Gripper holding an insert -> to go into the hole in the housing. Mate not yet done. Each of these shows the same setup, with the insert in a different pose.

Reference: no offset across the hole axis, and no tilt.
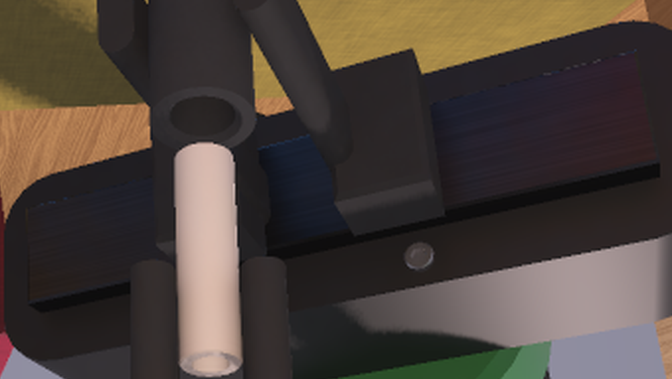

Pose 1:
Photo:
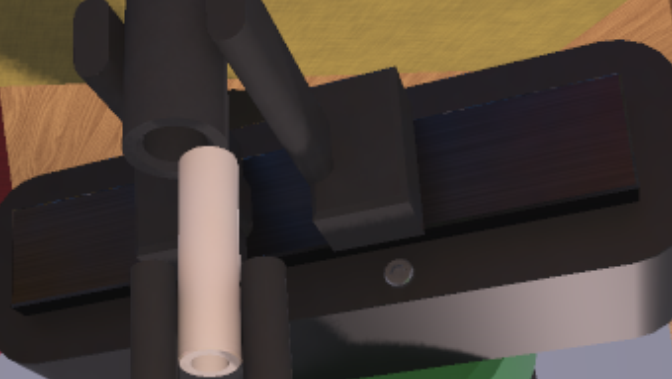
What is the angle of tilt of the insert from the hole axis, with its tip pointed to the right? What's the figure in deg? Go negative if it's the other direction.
0
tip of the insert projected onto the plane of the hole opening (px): [208, 145]
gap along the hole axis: 2.9 mm

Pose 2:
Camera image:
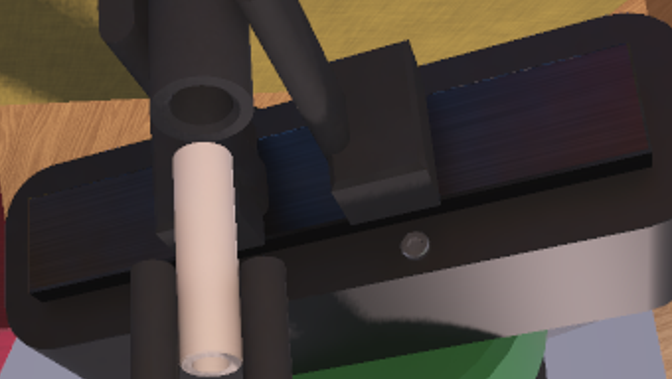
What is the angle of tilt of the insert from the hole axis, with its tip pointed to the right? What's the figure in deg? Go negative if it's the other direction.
0
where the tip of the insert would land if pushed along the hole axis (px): [200, 102]
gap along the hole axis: 8.7 mm

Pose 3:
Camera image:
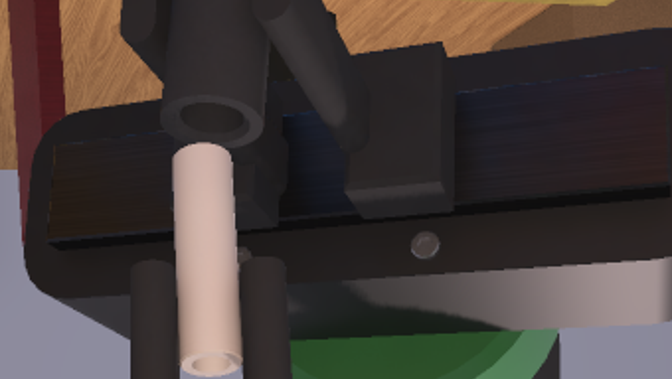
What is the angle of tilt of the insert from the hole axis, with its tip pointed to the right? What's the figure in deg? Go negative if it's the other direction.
-7
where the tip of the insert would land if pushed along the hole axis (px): [207, 106]
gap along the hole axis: 7.5 mm

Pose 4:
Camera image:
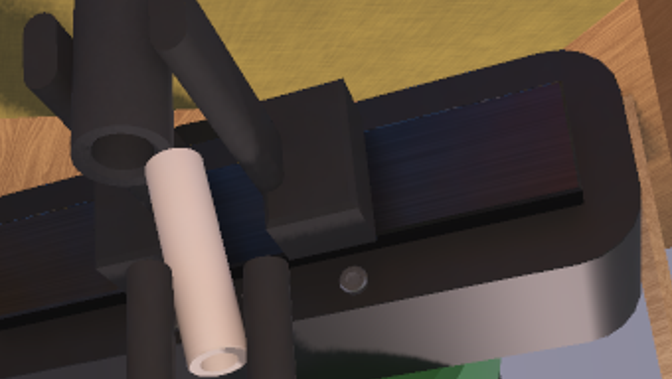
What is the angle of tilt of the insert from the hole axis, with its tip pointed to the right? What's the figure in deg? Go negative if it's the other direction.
-10
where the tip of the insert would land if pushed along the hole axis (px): [173, 134]
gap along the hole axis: 4.9 mm

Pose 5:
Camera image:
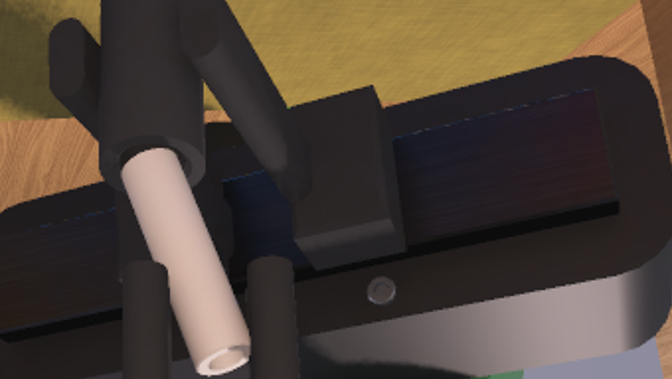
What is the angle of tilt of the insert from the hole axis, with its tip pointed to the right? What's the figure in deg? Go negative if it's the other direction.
-18
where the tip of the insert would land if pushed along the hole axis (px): [149, 157]
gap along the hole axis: 1.5 mm
